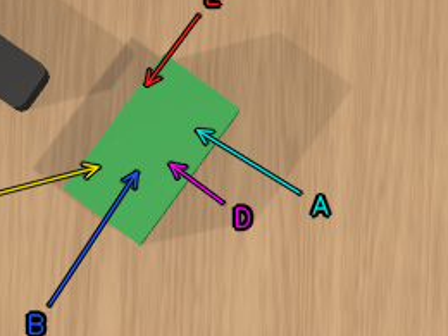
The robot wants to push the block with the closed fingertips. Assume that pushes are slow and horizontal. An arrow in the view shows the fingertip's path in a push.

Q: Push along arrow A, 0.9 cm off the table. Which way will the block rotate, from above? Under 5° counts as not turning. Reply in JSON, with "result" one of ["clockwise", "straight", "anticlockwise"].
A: {"result": "anticlockwise"}
